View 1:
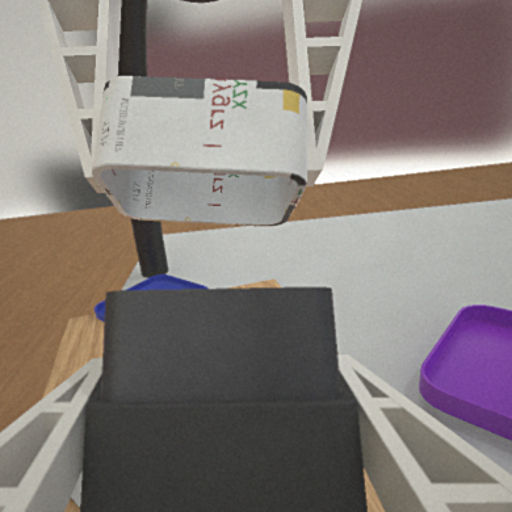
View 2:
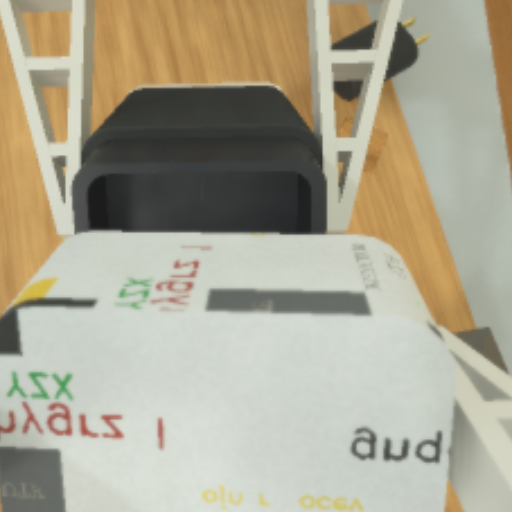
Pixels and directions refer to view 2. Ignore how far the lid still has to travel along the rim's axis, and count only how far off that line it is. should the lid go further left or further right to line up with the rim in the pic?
further left
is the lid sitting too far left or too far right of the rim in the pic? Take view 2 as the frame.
too far right
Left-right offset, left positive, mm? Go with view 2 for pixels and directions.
-5.1 mm
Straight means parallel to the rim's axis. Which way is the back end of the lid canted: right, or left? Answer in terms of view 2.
It's canted left.
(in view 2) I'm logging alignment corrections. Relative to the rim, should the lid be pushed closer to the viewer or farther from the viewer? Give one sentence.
It should be pushed closer to the viewer.
